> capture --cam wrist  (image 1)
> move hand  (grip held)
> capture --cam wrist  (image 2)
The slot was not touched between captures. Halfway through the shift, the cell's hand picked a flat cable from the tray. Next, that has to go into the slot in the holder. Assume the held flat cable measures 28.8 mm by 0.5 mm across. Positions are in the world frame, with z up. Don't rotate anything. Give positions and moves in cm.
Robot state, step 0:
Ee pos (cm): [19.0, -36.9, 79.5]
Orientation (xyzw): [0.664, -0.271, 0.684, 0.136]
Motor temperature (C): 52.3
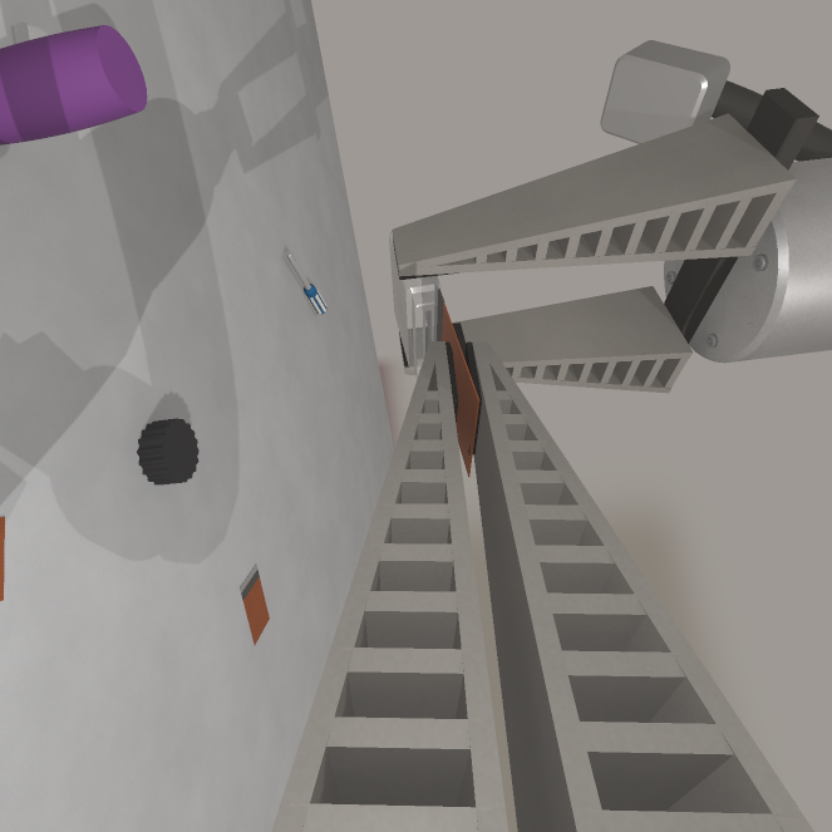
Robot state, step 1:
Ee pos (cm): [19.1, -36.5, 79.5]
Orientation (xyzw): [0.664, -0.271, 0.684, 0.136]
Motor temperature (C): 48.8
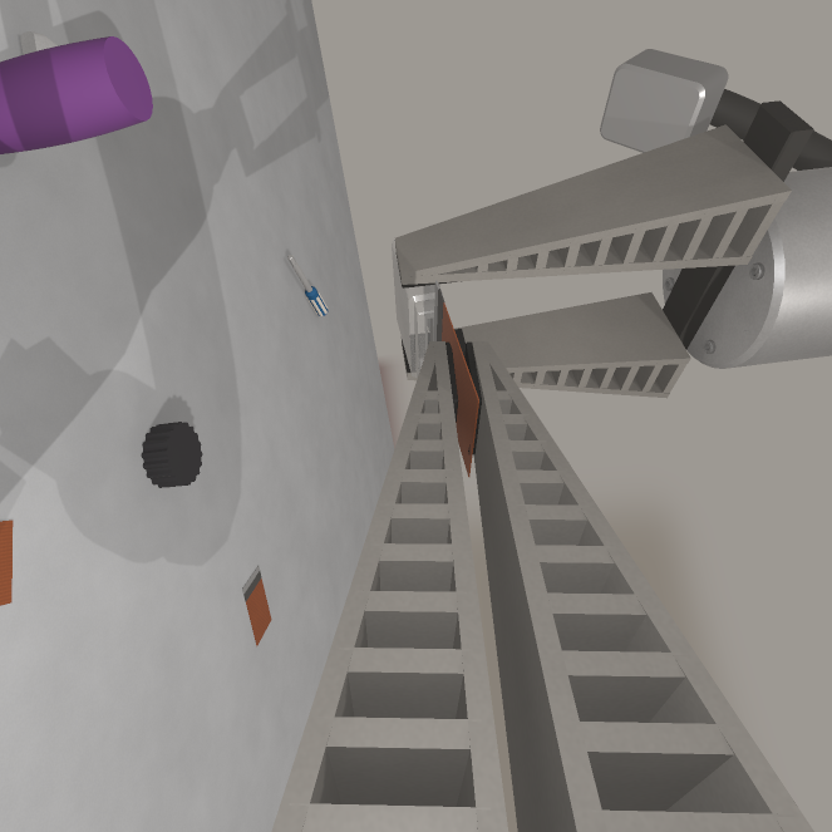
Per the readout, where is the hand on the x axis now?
19.1
